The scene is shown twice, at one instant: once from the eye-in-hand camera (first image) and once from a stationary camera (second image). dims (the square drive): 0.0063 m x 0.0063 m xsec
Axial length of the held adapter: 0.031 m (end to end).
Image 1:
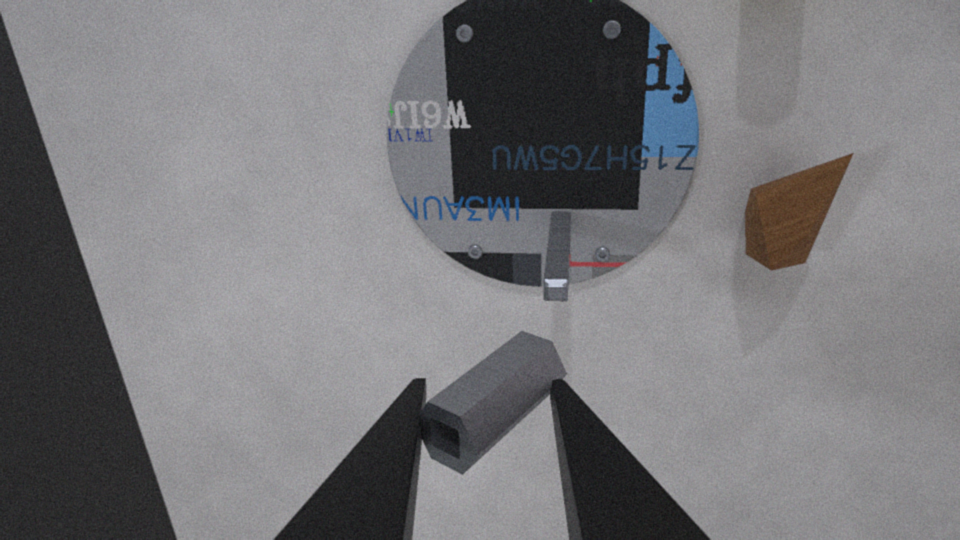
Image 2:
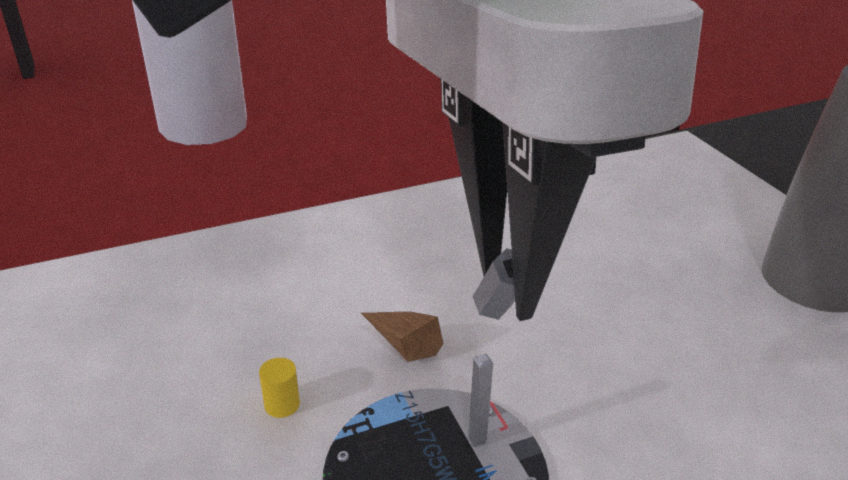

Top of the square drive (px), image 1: (555, 292)
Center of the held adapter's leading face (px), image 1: (537, 361)
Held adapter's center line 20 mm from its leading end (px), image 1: (481, 407)
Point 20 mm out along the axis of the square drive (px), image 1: (552, 333)
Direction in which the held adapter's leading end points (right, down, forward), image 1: [0.60, -0.35, 0.72]
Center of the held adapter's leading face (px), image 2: (491, 301)
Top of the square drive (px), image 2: (483, 358)
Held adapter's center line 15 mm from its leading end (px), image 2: (501, 286)
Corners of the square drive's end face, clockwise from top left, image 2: (475, 355), (486, 352), (492, 360), (480, 364)
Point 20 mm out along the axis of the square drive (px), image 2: (486, 321)
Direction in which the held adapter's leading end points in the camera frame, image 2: [-0.17, 0.46, 0.87]
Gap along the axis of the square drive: 3.19 cm
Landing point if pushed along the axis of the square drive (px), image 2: (486, 362)
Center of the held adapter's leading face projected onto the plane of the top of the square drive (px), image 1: (544, 292)
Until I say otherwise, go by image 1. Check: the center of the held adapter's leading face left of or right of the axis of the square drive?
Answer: Left
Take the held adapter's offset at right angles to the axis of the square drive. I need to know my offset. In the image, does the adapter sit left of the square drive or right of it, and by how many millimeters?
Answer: Left of it, 2.8 mm
